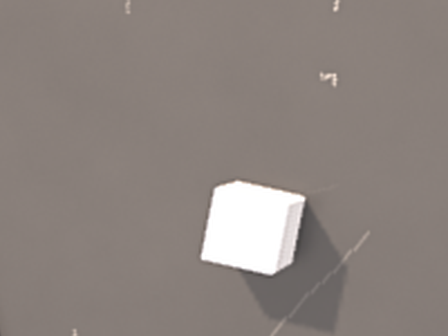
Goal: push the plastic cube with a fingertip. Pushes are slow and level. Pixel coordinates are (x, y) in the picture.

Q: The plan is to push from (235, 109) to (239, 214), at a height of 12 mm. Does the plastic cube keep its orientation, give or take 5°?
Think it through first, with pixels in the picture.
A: In the picture, it goes mostly down.
The center of mass is at (255, 226).
The push's line passes left of the center of mass.
Pushing down, left of the center of mass, turns it counterclockwise.
Answer: No.
